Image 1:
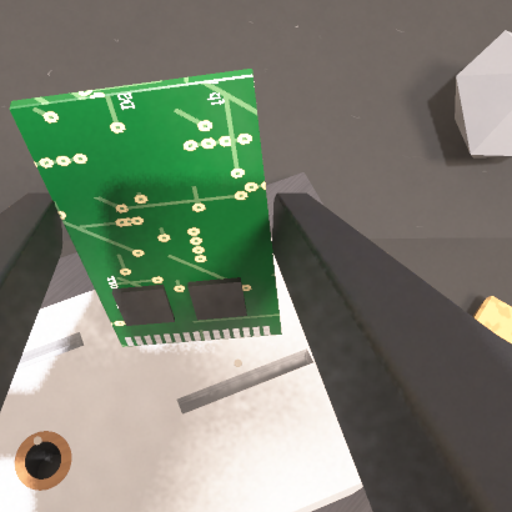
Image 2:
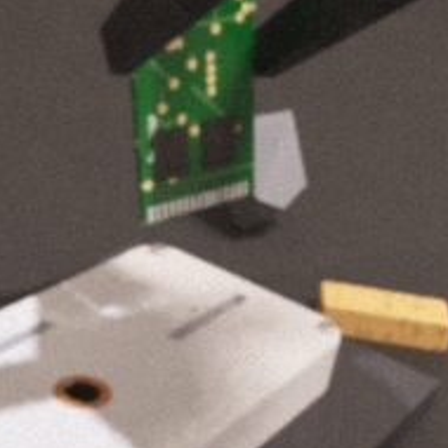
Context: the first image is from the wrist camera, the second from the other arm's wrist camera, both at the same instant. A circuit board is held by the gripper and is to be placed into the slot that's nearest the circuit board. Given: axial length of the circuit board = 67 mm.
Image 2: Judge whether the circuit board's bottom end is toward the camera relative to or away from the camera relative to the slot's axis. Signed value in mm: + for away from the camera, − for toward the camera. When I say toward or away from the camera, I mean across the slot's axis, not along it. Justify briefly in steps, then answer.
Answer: Image 2: tip at (199, 208), slot at (209, 316)
Image 1: tip at (200, 337), slot at (245, 380)
Let g be the gap along the axis, d the offset away from image 2's camera, and s the offset to the right in image 2
s ≈ -7.1 mm
In image 2 it looks 25.8 mm out along the axis: 0.87 g + 0.5 d + 0.01 s = 25.8
In image 1 it looks 7.1 mm out along the axis: 0.31 g + 0.83 d - 0.46 s = 7.1
Solving: g = 34.5 mm, d = -8.3 mm
=> -8.3
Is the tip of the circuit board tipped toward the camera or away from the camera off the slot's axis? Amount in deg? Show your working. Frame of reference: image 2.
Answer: If it were straight, the circuit board would be seen about 67° from end-on
It's seen about 69° from end-on
Its top leans 69 - 67 = 2° away from the camera, so its tip points toward the camera
=> toward, 2 degrees
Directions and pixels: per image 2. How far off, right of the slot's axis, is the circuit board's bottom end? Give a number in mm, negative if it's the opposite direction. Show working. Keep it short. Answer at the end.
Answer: Tip at (199, 208), slot at (209, 316)
Gap along the axis ≈ 34.4 mm
Pushed straight in, it lands at (180, 326)
Its miss has a component of 26.3 px left
Scale that way ≈ 3.72 px/mm
Offset = 26.3 / 3.72 = 7.1 mm
=> -7.1
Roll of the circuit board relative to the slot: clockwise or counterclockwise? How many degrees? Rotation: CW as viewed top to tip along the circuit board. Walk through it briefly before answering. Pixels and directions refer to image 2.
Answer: Across its tip, its midline runs from (142, 224) to (253, 193)
Matched to the slot, that would run from (159, 230) to (236, 188)
So it's rolled about 20° clockwise
=> clockwise, 20 degrees
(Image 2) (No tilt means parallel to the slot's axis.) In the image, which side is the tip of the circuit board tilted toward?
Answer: Right
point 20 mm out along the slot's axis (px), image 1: (249, 352)
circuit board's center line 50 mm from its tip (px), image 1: (152, 173)
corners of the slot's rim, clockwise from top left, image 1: (176, 399), (306, 348), (314, 362), (182, 414)
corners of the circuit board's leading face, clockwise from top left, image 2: (141, 223), (251, 192), (255, 193), (144, 225)
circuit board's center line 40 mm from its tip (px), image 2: (193, 41)
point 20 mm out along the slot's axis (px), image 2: (220, 250)
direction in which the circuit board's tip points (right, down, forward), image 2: [0.04, 0.87, 0.50]
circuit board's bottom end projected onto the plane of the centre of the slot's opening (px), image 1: (203, 389)
